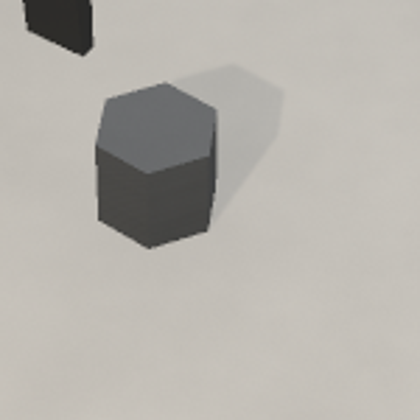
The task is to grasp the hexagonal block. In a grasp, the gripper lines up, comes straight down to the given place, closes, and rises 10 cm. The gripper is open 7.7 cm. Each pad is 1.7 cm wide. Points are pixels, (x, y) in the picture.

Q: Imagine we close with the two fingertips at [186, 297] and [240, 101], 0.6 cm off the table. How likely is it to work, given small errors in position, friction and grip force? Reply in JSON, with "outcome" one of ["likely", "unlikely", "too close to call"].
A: {"outcome": "too close to call"}
